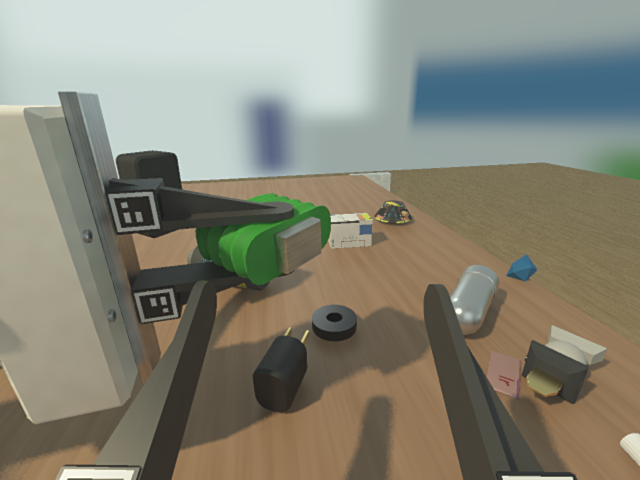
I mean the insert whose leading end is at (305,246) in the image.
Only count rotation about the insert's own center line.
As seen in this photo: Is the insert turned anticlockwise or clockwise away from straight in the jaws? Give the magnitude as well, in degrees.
Anticlockwise, 3°
